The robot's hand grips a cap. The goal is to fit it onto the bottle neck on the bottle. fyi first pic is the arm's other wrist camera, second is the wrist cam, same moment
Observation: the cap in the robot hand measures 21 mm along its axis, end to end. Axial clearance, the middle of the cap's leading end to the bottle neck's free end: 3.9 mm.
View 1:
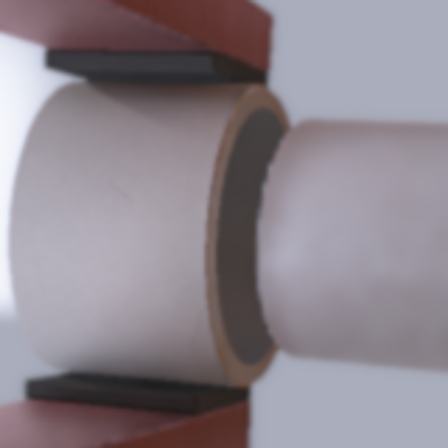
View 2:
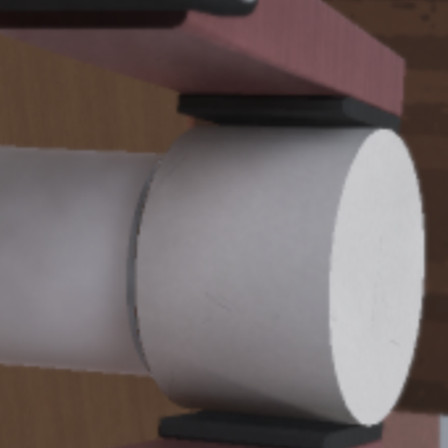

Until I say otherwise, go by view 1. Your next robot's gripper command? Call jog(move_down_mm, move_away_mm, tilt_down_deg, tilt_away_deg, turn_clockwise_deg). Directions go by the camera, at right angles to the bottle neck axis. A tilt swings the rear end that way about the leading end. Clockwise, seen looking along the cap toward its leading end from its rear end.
jog(-0.1, 2.2, 0, 5, 0)
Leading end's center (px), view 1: x=260, y=236
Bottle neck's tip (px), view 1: x=302, y=238
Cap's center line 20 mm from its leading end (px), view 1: x=86, y=226
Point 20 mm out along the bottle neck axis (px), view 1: x=134, y=227
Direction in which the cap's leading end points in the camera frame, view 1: [0.95, 0.05, -0.31]
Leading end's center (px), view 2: x=201, y=267
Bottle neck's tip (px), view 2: x=175, y=266
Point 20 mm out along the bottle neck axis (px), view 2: x=345, y=276
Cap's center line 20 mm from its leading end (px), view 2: x=370, y=276
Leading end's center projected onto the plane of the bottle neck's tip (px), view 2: x=168, y=265
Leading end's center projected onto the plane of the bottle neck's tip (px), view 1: x=294, y=238
